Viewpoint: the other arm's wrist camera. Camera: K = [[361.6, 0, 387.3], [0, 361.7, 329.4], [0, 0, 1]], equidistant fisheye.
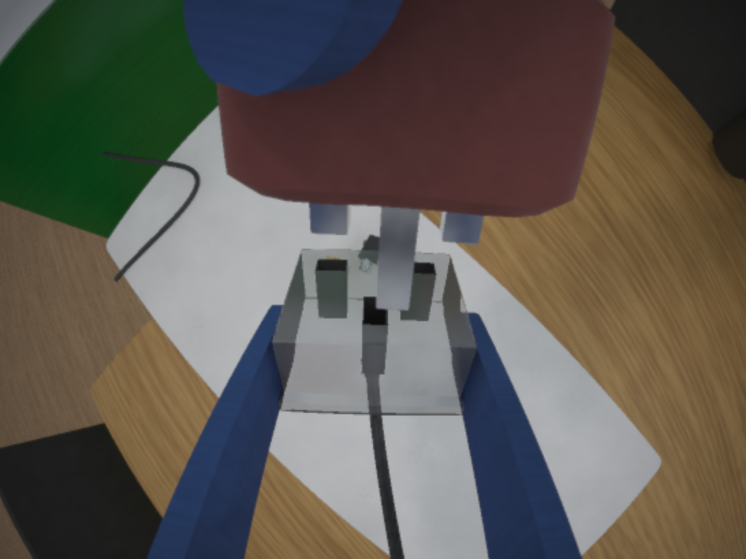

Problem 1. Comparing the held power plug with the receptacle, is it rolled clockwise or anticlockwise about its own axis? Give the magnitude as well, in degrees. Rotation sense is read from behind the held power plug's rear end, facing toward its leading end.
clockwise, 3°
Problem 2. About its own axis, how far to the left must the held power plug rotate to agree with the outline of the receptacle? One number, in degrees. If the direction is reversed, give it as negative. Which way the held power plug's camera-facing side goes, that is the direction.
-3
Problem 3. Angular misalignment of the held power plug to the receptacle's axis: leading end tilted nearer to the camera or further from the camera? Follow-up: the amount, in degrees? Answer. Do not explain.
0°
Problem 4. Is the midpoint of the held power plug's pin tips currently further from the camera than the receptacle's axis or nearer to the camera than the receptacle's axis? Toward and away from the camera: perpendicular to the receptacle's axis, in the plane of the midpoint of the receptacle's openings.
nearer
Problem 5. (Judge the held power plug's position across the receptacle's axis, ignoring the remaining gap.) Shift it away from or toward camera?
Away
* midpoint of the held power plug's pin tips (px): [393, 262]
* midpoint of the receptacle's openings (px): [375, 288]
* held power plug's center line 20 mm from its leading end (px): [404, 129]
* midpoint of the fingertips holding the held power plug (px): [409, 73]
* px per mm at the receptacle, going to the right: 4.4
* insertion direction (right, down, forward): [-0.06, 0.73, 0.68]
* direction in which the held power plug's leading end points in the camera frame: [-0.06, 0.73, 0.68]
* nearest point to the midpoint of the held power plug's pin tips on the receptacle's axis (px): [379, 208]
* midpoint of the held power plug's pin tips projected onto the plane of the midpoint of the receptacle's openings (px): [386, 353]
